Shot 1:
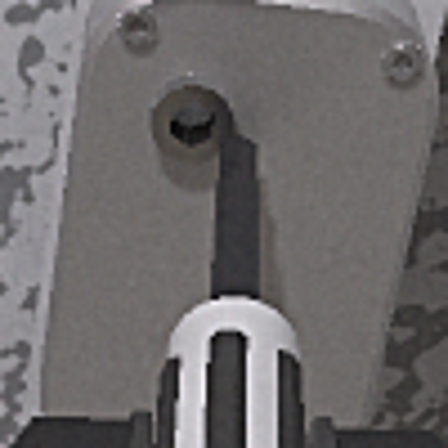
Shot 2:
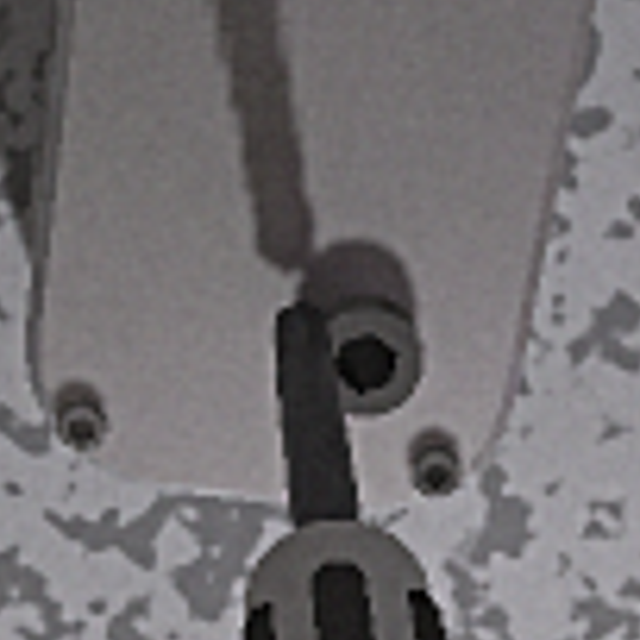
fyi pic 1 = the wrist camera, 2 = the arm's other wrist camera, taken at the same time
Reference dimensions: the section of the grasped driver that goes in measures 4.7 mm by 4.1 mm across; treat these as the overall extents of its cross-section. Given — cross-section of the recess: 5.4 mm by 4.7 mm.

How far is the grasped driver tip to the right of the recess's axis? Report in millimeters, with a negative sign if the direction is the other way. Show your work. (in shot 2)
Leading end at (300, 326), recess at (365, 364)
Gap along the axis ≈ 0.2 mm
Pushed straight in, it lands at (300, 325)
Its miss has a component of 63.2 px to the left
Scale that way ≈ 12.8 px/mm
Offset = 63.2 / 12.8 = 4.9 mm
=> -4.9
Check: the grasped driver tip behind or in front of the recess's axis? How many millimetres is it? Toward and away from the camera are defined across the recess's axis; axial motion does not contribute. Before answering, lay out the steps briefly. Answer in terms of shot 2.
Shot 2: leading end at (300, 326), recess at (365, 364)
Shot 1: leading end at (238, 153), recess at (192, 124)
Let g be the gap along the axis, d the offset away from shot 2's camera, and s the offset to the right in shot 2
s ≈ -4.9 mm
In shot 2 it looks -3.3 mm out along the axis: 0.37 g + 0.93 d + 0.03 s = -3.3
In shot 1 it looks 3.3 mm out along the axis: 0.37 g - 0.93 d + 0.02 s = 3.3
Solving: g = 0.3 mm, d = -3.5 mm
=> In front, 3.5 mm
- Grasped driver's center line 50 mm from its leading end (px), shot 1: (233, 371)
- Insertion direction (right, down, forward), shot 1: [0.04, -0.49, 0.87]
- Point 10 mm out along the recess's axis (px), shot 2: (369, 413)
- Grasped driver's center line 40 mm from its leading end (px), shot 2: (330, 551)
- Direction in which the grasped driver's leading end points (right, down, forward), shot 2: [-0.01, -0.48, 0.88]
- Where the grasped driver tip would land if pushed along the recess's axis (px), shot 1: (238, 152)
